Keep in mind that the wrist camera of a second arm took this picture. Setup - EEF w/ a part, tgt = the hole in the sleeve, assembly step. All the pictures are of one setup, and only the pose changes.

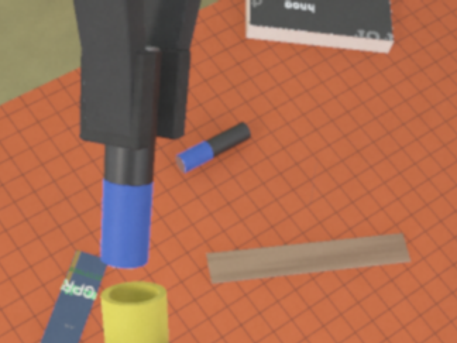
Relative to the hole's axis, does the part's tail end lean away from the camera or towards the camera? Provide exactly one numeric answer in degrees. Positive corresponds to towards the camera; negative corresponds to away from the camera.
1

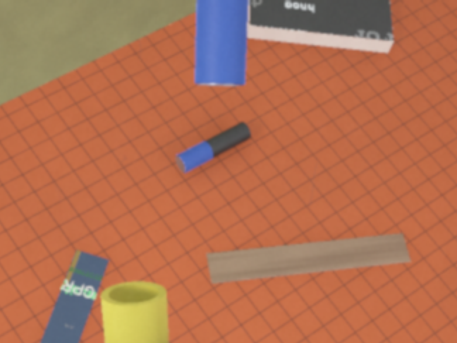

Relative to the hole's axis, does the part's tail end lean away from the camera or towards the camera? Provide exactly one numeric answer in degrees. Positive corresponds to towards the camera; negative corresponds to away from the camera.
-7

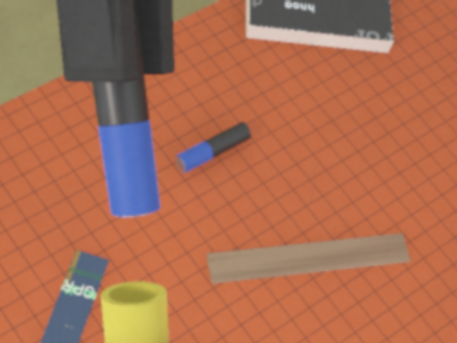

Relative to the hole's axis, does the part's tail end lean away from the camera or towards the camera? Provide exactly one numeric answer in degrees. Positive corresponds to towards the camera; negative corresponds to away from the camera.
-5

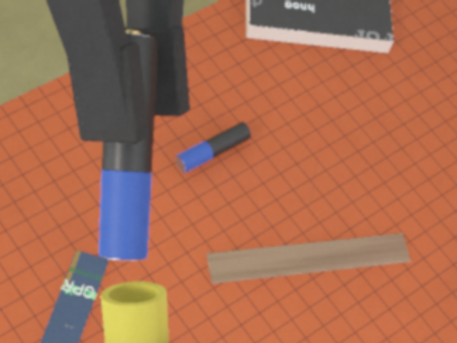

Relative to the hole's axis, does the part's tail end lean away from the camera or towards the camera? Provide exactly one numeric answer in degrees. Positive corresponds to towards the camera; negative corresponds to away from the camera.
-11

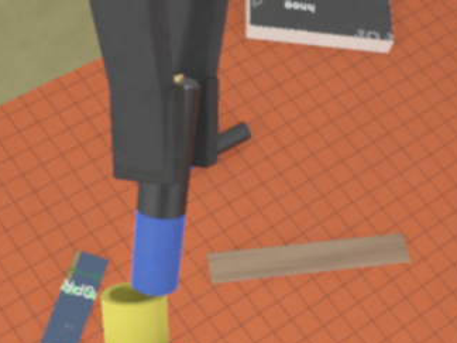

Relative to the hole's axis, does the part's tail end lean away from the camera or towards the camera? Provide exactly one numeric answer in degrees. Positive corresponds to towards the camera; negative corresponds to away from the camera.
8
